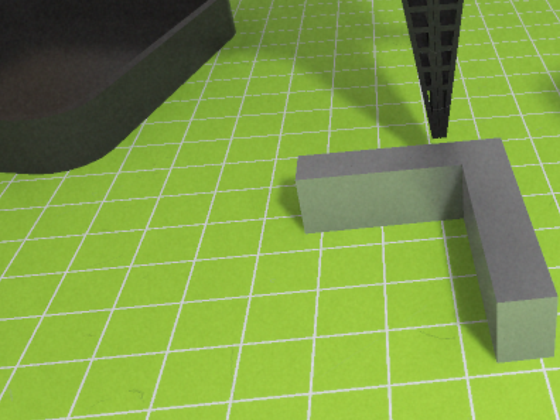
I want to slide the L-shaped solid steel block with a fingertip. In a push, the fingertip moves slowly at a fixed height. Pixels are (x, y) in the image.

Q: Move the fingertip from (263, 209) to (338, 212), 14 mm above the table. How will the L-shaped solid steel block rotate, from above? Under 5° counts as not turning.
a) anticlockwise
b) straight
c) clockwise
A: b
